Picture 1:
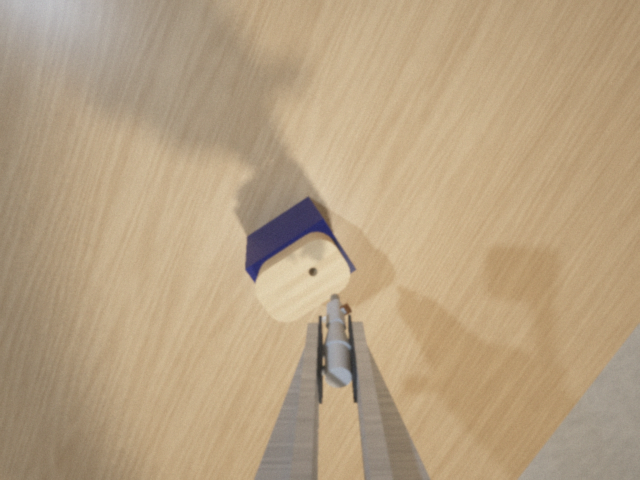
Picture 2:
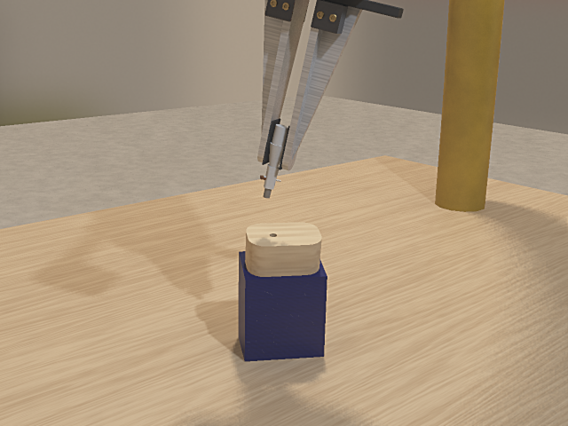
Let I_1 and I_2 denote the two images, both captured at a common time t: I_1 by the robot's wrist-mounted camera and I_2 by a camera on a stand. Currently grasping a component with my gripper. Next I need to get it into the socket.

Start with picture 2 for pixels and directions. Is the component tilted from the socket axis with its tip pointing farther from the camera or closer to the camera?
closer
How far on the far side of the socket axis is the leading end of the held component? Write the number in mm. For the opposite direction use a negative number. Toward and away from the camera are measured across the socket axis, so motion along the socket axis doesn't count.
8.8
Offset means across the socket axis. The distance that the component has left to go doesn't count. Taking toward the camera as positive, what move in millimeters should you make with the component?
8.8 mm
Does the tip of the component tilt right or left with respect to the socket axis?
left
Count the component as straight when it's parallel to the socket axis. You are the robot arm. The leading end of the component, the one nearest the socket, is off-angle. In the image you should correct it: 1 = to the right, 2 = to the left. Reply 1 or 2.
1
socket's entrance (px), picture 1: (313, 271)
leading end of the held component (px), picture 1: (334, 297)
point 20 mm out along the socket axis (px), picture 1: (315, 283)
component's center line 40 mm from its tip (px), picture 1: (337, 358)
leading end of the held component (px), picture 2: (266, 197)
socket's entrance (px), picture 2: (273, 235)
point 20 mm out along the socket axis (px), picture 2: (274, 208)
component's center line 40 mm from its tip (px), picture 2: (279, 140)
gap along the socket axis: 23.8 mm
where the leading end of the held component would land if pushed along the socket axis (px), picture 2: (264, 228)
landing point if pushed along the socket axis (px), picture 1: (329, 281)
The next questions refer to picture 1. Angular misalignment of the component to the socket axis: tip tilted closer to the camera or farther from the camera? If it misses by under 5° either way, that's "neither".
closer
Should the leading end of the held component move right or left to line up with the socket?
left
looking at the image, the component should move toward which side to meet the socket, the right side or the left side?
the left side
